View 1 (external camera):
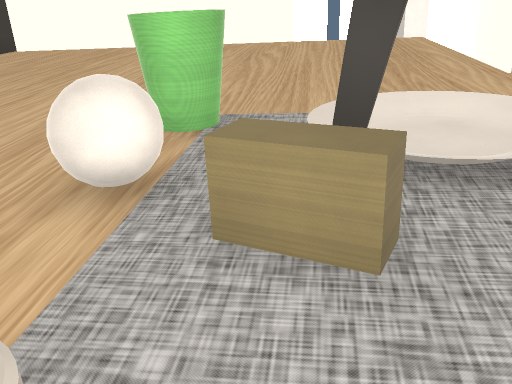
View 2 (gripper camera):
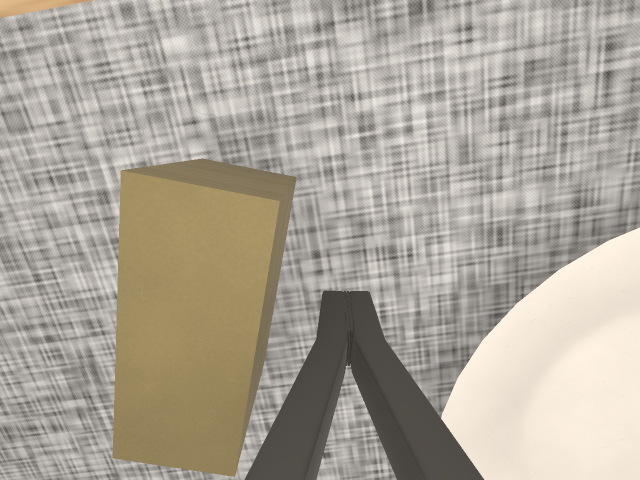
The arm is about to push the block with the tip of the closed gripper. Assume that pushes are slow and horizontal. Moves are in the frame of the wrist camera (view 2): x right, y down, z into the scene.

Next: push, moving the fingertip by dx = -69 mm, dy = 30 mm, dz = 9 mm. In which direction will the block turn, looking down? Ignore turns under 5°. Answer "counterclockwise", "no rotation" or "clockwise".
clockwise

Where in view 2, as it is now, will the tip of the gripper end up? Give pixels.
[178, 376]

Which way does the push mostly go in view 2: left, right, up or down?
left

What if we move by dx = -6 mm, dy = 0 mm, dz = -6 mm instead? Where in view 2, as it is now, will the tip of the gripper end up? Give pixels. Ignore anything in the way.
[329, 311]

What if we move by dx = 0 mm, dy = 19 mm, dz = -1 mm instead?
[344, 357]
